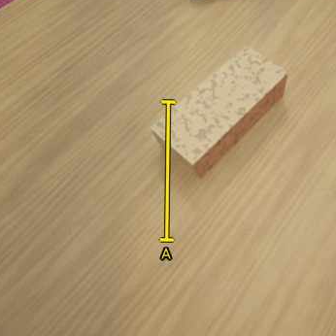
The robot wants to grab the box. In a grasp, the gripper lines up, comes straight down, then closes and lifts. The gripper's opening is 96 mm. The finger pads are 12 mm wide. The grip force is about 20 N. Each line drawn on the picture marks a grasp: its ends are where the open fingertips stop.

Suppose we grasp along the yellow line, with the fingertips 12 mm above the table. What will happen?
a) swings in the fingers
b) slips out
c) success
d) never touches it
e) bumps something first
b
